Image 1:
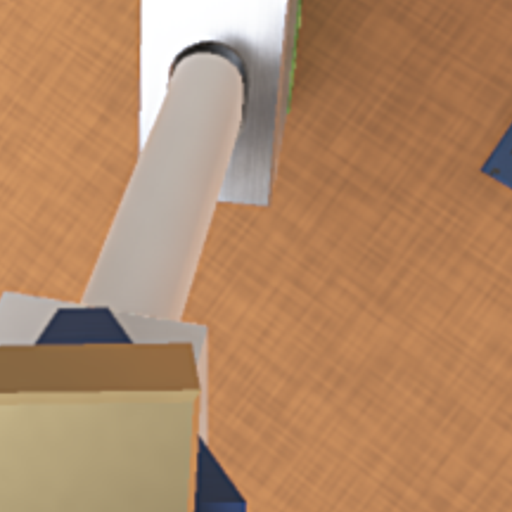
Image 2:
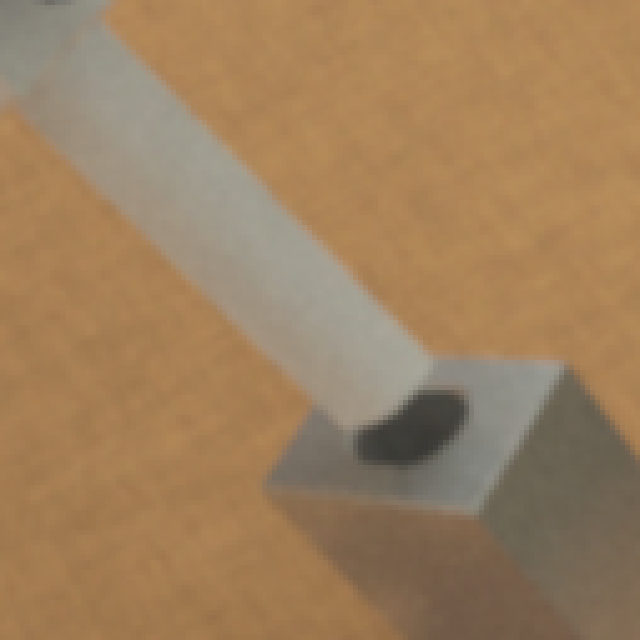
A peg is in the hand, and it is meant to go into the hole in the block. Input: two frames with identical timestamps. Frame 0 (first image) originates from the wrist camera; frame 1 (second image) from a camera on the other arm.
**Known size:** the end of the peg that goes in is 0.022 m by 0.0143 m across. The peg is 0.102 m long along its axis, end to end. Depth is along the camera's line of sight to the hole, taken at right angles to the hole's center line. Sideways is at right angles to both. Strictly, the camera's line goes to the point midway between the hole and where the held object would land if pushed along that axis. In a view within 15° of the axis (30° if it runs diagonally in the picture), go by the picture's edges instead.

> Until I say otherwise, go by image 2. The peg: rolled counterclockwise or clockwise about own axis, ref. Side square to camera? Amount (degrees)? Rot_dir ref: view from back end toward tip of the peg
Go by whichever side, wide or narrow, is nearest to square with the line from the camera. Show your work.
Across its tip, its midline runs from [361, 426] to [410, 361]
Square to the camera, that would run from [354, 425] to [418, 361]
So it's rolled about 28° counterclockwise
Answer: 28 deg counterclockwise
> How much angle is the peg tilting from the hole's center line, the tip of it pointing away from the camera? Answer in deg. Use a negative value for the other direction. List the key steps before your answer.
If it were straight, the peg would be seen about 57° from end-on
It's seen about 74° from end-on
Its back end leans 74 - 57 = 17° away from the camera, so its tip points towards the camera
Answer: -17
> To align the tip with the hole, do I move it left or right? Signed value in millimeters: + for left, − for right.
+0.6
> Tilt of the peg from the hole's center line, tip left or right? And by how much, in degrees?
4 deg right
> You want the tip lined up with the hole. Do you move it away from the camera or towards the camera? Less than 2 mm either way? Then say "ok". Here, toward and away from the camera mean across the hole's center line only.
Away
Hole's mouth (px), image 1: [206, 97]
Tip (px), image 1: [207, 98]
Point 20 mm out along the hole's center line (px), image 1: [193, 133]
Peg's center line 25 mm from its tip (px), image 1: [179, 177]
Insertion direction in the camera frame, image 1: [0.24, -0.48, 0.84]
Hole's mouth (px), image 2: [406, 423]
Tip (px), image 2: [386, 393]
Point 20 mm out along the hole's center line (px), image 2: [336, 341]
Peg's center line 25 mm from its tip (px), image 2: [274, 281]
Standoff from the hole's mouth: 9.1 mm
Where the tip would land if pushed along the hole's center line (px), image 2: [417, 430]
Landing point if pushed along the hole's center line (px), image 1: [213, 83]
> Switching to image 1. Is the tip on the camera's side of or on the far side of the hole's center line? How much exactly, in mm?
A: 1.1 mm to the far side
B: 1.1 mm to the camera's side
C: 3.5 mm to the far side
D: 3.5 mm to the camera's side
D
